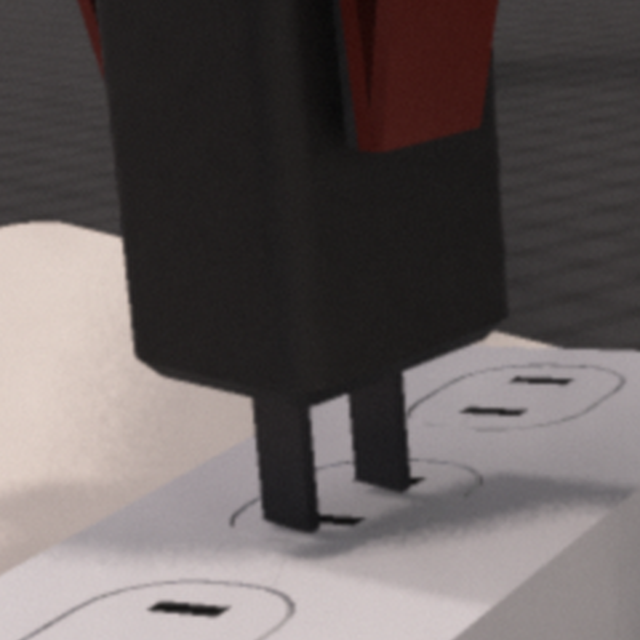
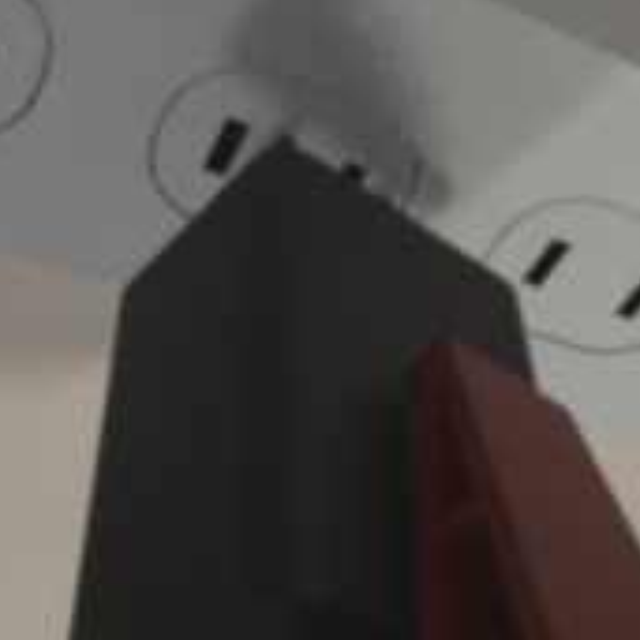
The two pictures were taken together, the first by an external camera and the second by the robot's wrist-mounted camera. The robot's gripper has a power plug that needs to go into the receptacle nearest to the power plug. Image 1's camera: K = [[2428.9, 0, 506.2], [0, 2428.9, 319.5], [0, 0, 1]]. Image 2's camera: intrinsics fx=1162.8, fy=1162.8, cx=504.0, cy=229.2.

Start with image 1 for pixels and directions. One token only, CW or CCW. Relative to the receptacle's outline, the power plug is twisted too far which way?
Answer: CW
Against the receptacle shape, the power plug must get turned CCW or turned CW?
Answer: CCW
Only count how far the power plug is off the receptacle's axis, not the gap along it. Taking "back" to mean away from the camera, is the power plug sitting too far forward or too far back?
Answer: too far forward
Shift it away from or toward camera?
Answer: Away
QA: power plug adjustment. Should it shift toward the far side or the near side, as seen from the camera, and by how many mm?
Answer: Far side, 3.3 mm
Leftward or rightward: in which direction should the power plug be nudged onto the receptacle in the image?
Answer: Rightward
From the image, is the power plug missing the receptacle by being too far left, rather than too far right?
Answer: Yes
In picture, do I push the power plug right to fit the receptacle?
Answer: Yes
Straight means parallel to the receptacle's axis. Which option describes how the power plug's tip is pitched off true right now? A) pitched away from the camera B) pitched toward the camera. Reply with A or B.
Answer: A
